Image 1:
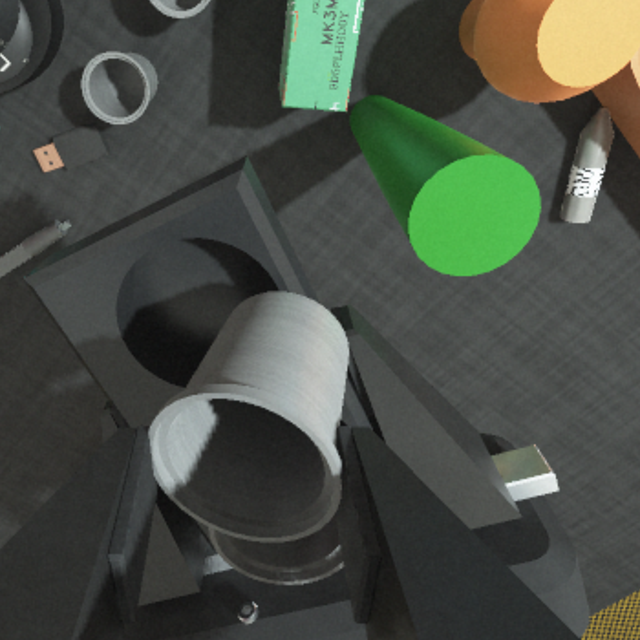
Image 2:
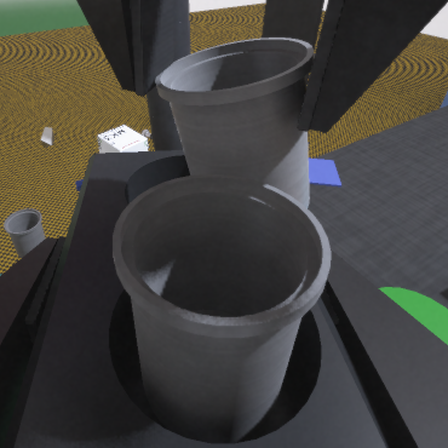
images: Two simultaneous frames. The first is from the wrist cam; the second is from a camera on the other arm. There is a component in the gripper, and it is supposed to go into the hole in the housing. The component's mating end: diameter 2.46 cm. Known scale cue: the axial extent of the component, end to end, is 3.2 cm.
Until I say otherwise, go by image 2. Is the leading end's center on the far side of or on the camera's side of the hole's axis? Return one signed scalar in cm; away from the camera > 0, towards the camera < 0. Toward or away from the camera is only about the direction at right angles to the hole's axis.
-0.8
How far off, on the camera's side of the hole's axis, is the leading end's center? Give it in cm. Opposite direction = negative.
0.8
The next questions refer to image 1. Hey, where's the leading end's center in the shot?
(284, 347)
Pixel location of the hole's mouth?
(199, 319)
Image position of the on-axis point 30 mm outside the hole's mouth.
(172, 410)
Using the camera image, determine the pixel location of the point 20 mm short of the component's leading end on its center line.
(260, 416)
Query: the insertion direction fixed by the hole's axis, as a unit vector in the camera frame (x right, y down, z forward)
[0.07, -0.40, 0.91]
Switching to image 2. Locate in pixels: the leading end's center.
(252, 199)
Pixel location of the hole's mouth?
(190, 186)
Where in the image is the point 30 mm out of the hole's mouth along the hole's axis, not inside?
(191, 72)
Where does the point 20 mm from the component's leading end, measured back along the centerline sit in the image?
(240, 121)
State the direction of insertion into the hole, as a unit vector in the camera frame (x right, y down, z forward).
[0.00, 0.87, 0.50]
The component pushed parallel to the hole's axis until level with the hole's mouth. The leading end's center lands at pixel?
(251, 211)
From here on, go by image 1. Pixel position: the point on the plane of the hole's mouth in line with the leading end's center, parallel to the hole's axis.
(284, 338)
